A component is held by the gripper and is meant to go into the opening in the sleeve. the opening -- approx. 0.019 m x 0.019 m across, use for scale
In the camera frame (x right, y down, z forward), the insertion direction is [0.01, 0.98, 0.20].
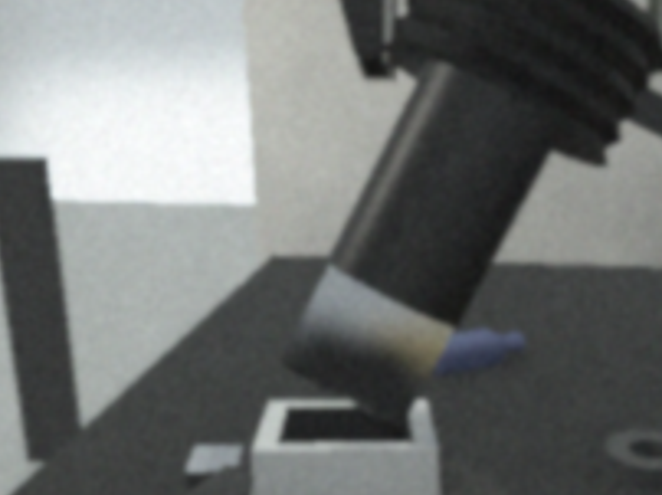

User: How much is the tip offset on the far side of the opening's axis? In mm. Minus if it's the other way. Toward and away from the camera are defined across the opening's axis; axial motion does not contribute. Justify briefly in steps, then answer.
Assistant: Tip at x=348, y=386, opening at x=346, y=423
Gap along the axis ≈ 6.1 mm
Pushed straight in, it lands at x=348, y=427
Its miss has a component of 3.9 px toward the camera
Scale that way ≈ 1.94 px/mm
Offset = 3.9 / 1.94 = 2.0 mm
So: -2.0
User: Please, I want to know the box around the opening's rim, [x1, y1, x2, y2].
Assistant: [276, 405, 414, 443]
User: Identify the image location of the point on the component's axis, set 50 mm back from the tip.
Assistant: x=512, y=68
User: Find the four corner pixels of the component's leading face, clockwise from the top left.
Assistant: x=282, y=366, x=304, y=351, x=406, y=405, x=398, y=427
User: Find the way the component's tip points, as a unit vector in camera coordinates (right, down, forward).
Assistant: [-0.45, 0.88, 0.14]
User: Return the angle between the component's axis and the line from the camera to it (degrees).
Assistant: 79 degrees
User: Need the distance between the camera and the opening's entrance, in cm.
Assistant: 14.7 cm
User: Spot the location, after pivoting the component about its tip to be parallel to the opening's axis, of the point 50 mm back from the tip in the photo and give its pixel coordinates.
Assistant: x=343, y=25
